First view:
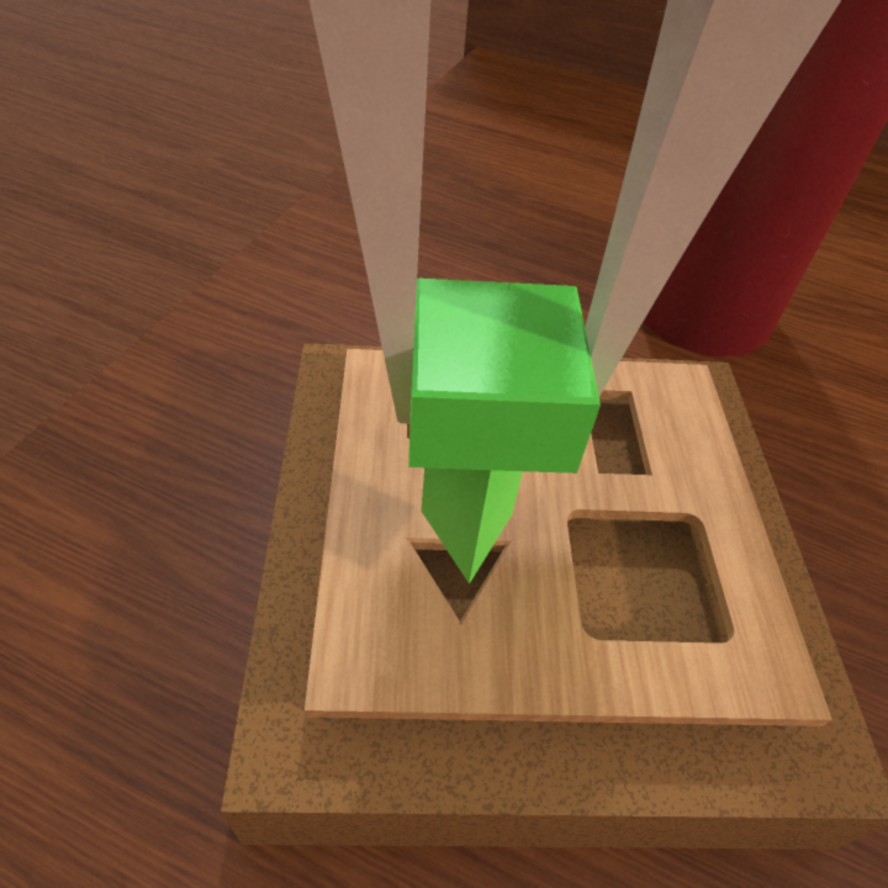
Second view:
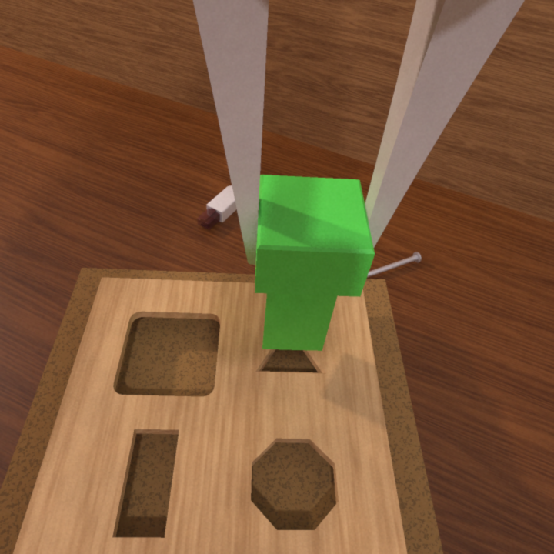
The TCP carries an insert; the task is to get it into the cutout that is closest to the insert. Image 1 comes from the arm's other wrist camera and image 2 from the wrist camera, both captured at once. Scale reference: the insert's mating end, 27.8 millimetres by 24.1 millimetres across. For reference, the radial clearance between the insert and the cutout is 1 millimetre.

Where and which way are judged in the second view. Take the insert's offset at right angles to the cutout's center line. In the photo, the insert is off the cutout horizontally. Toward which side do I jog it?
The right side
